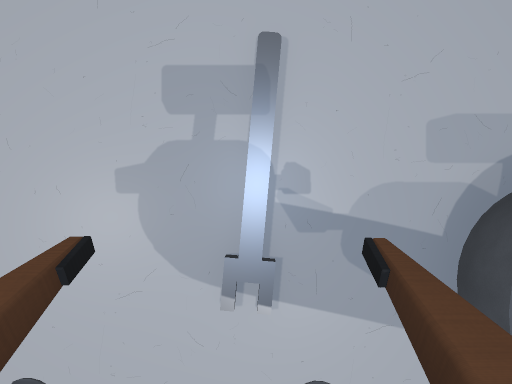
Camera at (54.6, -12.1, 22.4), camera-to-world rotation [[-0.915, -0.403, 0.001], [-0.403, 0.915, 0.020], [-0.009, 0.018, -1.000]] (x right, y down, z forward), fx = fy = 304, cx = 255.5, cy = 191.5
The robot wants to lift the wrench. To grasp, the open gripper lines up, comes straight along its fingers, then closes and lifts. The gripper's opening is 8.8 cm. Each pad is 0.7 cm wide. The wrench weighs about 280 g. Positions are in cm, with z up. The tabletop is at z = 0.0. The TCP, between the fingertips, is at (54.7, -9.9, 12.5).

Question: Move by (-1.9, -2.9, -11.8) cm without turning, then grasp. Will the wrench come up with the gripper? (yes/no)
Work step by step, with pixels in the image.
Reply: Open fingertips: (223, 186) and (347, 187)
Their height above the table: 0.6 cm
Way in: clear.
The fingers overlap it by 0.5 cm from their tips.
Width at the pads: 1.6 cm
Once gripped, the pads press on it head-on.
Weight: about 280 g
Center of mass: (256, 186)
The pads can hold that.
Answer: yes

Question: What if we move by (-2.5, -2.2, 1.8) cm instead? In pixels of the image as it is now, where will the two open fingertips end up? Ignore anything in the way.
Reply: (174, 219) and (505, 220)

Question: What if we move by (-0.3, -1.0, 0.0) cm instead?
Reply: (112, 219) and (382, 221)
